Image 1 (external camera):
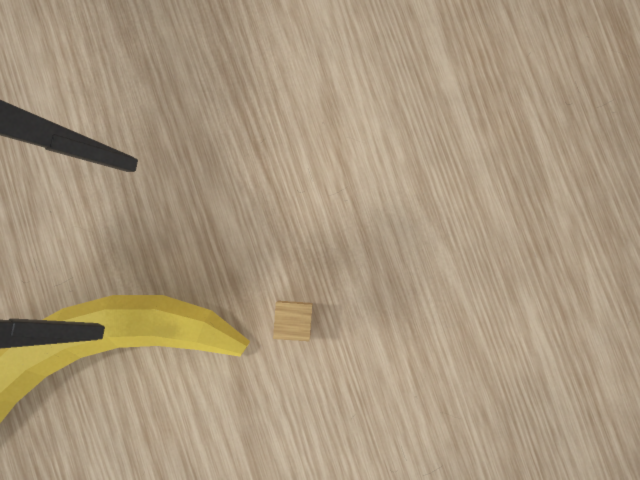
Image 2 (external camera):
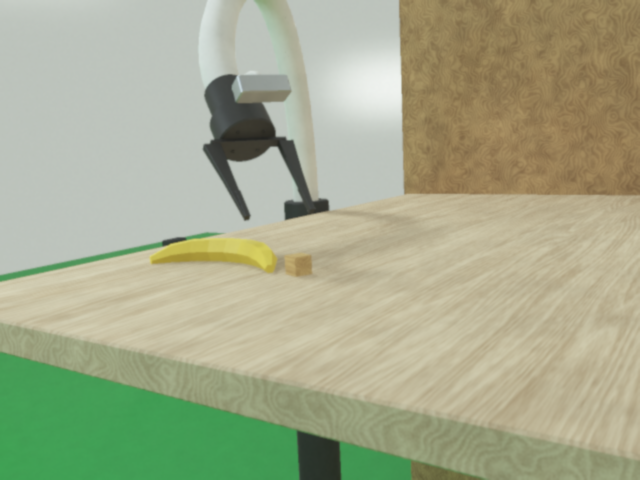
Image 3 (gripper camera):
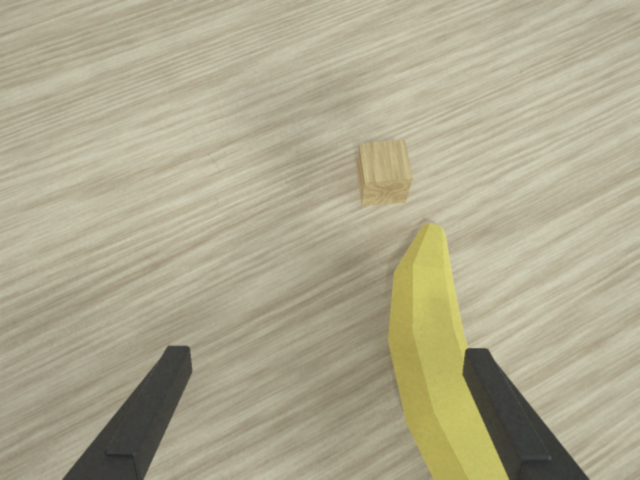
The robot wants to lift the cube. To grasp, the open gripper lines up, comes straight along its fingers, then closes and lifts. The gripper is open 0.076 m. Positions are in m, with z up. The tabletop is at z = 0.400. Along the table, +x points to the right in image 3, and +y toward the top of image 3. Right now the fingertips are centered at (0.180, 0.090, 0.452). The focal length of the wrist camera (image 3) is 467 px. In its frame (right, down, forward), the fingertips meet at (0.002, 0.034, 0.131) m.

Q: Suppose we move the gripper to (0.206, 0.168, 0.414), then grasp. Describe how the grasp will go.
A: A finger catches its edge, and pushes it aside.

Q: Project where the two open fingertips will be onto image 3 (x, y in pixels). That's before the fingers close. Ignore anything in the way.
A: (298, 191) and (478, 192)

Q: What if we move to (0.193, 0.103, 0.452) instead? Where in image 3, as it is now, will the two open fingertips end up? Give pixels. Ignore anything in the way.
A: (241, 315) and (502, 317)

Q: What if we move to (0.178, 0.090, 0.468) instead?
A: (170, 346) and (474, 349)

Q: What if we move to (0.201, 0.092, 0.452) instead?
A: (269, 352) and (540, 355)

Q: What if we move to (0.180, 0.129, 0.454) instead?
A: (205, 234) and (448, 235)

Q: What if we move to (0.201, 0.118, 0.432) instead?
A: (279, 289) and (500, 291)

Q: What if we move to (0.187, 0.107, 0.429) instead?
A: (236, 324) and (460, 326)

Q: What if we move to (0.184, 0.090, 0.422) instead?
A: (228, 376) and (453, 378)
